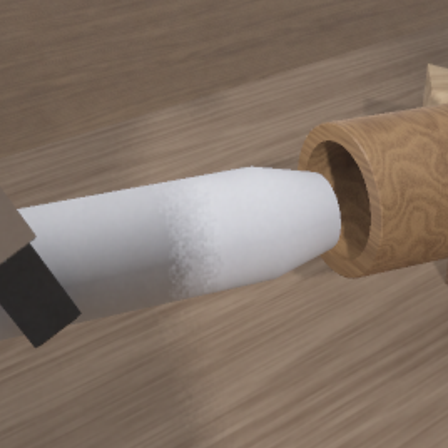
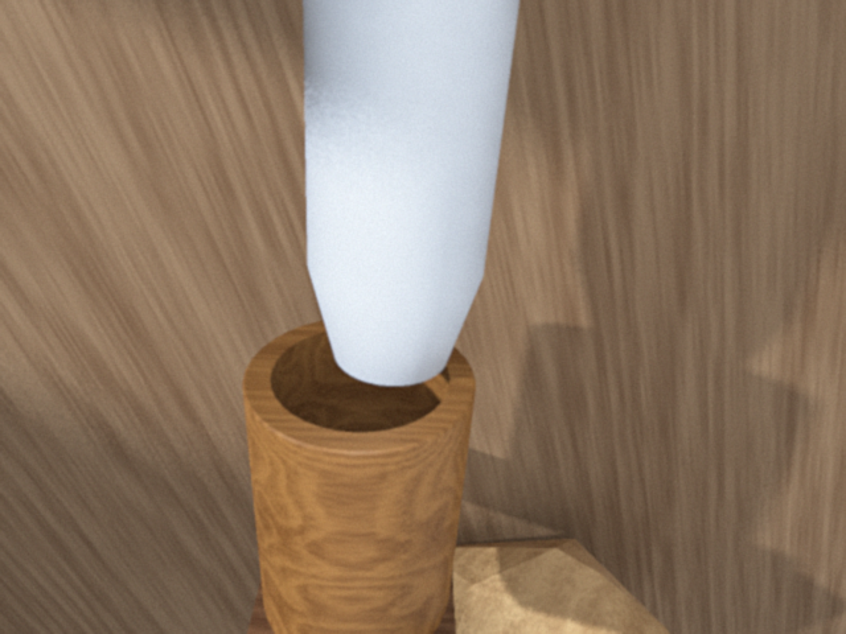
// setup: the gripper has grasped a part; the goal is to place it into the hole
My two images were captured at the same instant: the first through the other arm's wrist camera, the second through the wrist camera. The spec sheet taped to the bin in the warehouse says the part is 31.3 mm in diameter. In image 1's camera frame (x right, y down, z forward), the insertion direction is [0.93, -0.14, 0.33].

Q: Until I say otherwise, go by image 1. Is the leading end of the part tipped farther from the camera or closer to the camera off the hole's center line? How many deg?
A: 1° closer
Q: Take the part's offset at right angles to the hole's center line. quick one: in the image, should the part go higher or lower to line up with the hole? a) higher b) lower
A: a
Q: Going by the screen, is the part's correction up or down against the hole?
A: The correction is up on the screen.
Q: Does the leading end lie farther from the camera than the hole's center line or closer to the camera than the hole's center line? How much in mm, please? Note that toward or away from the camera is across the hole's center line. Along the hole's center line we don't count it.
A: 7.3 mm farther
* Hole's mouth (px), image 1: (336, 200)
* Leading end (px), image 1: (319, 210)
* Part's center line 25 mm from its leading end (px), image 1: (239, 227)
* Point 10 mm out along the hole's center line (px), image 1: (304, 206)
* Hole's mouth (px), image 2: (361, 373)
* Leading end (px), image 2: (391, 352)
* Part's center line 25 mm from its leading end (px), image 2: (398, 232)
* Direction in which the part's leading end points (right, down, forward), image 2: [-0.07, 0.87, 0.49]
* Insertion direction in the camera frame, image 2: [-0.06, 0.86, 0.50]
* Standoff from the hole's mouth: 1.5 mm
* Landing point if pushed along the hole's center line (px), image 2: (390, 359)
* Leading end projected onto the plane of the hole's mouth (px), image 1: (324, 210)
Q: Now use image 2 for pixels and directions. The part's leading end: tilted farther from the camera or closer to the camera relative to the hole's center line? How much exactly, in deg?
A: 1° closer
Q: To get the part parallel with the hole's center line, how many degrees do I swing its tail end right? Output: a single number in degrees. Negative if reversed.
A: -1
